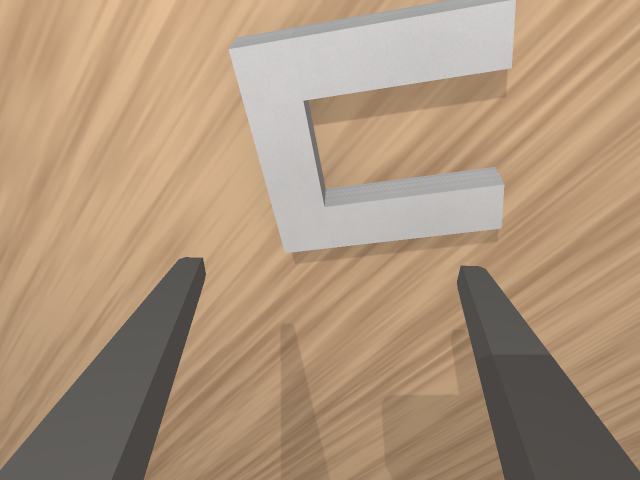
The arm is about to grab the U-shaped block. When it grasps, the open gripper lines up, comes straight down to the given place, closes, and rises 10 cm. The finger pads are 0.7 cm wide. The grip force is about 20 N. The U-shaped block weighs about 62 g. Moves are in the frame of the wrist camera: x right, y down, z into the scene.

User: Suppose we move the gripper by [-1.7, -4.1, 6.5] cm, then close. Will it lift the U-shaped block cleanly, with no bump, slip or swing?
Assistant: Yes.

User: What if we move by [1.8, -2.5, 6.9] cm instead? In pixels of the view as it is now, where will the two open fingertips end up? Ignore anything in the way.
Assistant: [289, 195] and [455, 199]

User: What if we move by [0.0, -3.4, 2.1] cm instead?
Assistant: [220, 153] and [438, 159]
